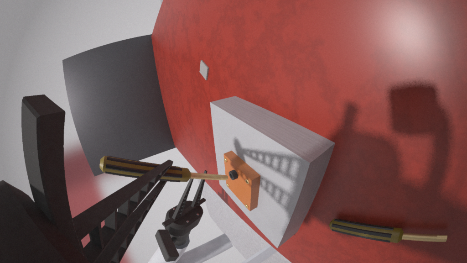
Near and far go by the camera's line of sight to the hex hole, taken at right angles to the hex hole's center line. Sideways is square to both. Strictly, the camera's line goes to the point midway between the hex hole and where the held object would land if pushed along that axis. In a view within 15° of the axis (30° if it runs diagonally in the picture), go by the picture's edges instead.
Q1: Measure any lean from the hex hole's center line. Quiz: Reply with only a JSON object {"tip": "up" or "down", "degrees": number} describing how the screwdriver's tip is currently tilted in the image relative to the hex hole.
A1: {"tip": "down", "degrees": 22}
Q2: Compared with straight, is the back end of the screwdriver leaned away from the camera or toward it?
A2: Toward the camera
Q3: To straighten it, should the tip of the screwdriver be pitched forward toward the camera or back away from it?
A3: The tip should be pitched forward toward the camera.
